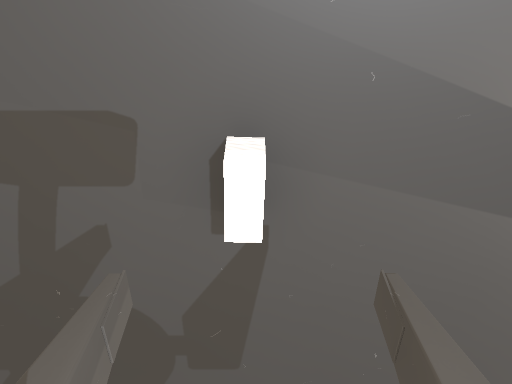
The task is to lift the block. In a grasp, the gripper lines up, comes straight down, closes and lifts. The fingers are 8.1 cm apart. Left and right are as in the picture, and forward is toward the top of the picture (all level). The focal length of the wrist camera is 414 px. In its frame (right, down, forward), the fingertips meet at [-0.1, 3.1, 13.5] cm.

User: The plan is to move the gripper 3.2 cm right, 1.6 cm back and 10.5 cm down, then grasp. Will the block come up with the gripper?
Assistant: No.
